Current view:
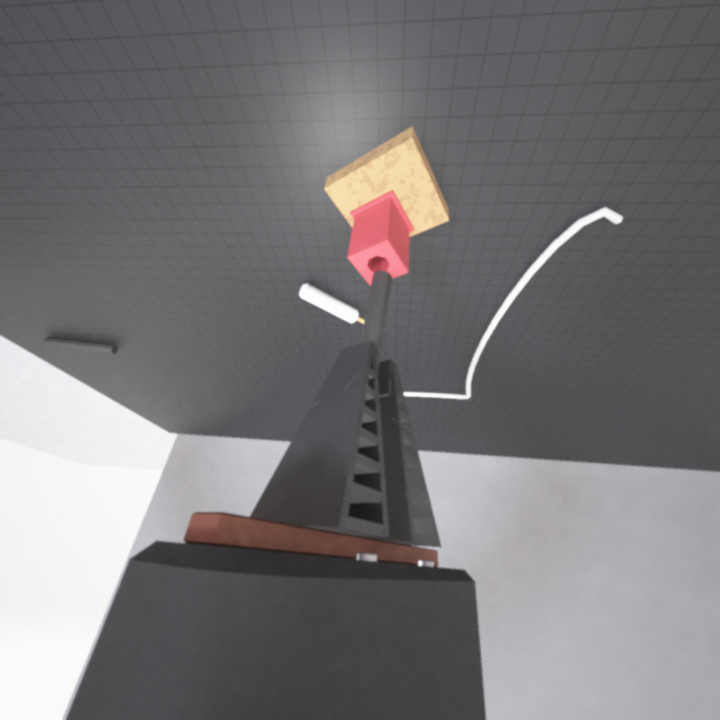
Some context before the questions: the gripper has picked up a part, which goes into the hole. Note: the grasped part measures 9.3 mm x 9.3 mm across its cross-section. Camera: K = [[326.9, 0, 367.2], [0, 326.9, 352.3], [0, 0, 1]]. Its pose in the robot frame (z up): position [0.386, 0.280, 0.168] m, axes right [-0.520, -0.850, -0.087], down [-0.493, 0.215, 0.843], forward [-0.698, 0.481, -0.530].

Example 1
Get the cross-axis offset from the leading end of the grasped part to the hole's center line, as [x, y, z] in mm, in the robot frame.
[2.4, 1.3, 0.0]
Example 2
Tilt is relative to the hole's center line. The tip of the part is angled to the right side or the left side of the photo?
It is angled to the right side.
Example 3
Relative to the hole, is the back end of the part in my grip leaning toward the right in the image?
No
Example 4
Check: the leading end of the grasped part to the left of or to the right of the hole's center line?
right
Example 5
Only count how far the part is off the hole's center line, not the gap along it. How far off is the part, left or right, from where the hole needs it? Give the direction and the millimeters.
2 mm right
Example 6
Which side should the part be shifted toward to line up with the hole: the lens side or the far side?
the lens side
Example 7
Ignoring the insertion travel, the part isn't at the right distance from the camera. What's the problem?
It's too far from the camera.
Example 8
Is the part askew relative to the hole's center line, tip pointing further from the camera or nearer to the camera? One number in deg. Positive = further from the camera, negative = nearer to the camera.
-8.3
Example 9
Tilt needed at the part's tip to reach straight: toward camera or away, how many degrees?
Away, 8.3°
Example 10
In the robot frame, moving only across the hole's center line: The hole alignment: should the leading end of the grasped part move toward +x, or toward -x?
+x
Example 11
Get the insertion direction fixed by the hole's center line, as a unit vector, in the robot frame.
[0.00, 0.00, -1.00]
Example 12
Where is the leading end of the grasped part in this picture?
x=382, y=276
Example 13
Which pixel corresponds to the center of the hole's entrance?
x=378, y=264
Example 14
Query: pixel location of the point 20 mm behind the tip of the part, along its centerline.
x=376, y=312
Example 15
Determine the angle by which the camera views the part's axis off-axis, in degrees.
53.0°
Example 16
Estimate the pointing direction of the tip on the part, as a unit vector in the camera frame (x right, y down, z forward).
[0.15, -0.90, 0.40]
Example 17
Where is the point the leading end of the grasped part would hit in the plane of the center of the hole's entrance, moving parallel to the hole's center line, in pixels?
x=383, y=267
